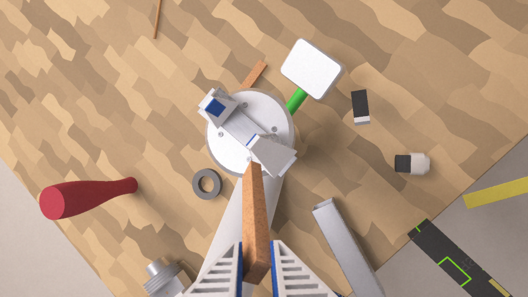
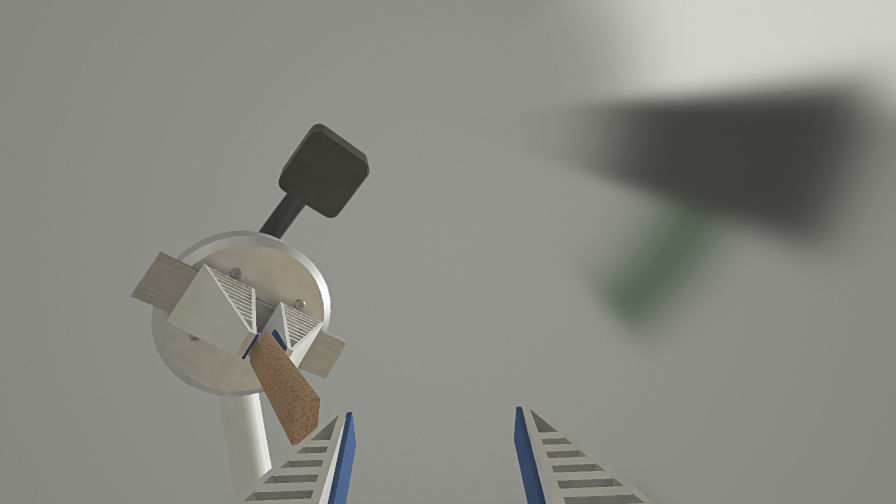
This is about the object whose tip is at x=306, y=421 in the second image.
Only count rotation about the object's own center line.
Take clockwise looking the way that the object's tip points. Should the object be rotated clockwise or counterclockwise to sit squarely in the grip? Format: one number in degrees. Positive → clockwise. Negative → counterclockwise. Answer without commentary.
-26

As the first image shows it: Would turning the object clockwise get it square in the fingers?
no
